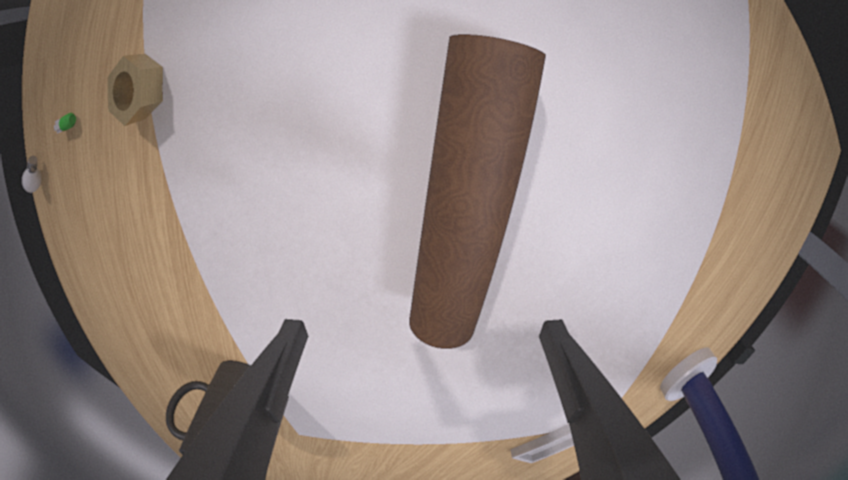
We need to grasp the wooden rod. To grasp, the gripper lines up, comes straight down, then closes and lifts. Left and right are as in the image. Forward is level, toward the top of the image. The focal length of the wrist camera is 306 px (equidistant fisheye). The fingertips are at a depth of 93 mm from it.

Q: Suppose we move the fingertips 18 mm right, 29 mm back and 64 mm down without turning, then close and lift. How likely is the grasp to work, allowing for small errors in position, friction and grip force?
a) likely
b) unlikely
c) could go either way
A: a

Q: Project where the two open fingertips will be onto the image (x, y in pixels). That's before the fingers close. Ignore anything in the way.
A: (384, 280) and (524, 279)

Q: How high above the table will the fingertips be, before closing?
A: 23 mm

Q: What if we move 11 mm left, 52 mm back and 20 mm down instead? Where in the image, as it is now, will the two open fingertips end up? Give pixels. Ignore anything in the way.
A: (323, 369) and (481, 372)

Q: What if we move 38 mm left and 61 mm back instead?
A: (269, 405) and (423, 419)

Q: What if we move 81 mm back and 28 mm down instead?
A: (356, 388) and (491, 389)

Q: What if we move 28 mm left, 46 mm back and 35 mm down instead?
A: (298, 336) and (445, 342)

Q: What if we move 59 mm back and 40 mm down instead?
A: (353, 349) and (494, 349)

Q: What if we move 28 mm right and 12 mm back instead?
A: (394, 356) and (598, 344)

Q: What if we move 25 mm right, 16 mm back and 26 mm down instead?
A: (389, 311) and (565, 306)

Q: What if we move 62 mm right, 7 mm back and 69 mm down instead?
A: (470, 240) and (598, 240)
